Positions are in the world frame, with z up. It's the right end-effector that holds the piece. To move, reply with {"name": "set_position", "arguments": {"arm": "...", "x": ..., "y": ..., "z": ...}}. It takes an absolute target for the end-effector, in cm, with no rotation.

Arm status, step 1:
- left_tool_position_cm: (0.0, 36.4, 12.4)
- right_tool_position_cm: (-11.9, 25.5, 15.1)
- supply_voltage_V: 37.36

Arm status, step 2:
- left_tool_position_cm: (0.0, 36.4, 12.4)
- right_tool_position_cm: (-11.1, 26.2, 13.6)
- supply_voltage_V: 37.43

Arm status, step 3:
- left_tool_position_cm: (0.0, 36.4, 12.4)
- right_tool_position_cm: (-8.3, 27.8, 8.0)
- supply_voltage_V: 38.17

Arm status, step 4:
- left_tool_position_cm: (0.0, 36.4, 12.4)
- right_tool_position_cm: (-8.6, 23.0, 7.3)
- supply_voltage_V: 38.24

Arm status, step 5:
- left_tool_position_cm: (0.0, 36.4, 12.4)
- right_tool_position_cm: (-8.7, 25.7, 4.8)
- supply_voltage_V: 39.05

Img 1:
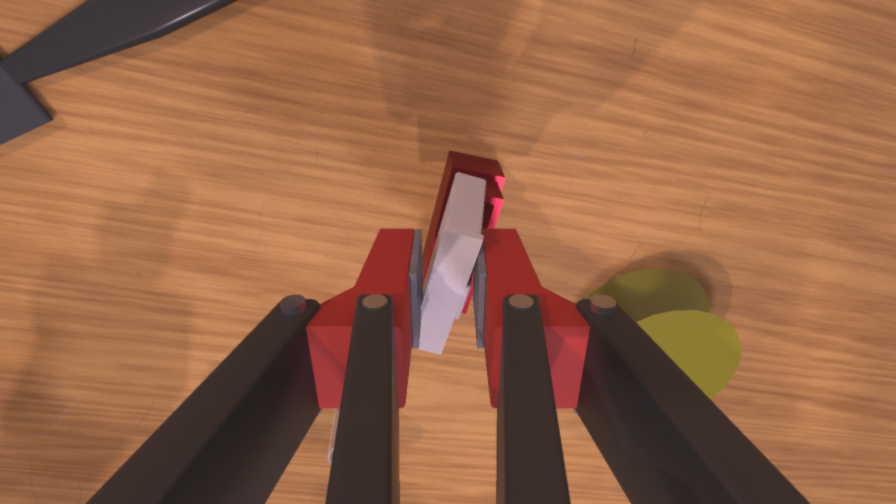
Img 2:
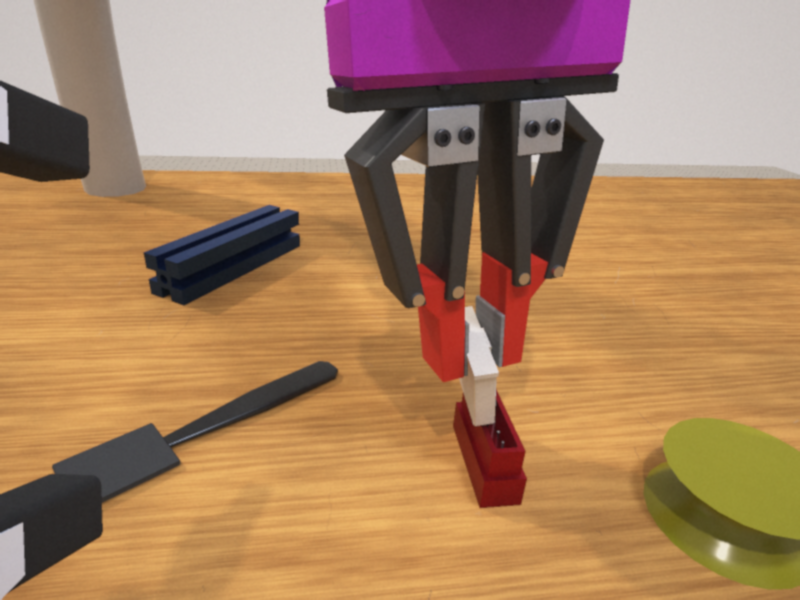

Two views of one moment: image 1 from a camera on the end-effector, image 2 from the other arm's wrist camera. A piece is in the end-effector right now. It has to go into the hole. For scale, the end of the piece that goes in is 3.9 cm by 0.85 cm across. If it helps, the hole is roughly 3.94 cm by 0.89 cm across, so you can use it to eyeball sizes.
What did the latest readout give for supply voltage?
39.05 V
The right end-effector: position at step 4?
(-8.6, 23.0, 7.3)
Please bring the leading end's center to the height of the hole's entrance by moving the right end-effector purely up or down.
{"name": "set_position", "arguments": {"arm": "right", "x": -8.7, "y": 25.7, "z": 4.3}}
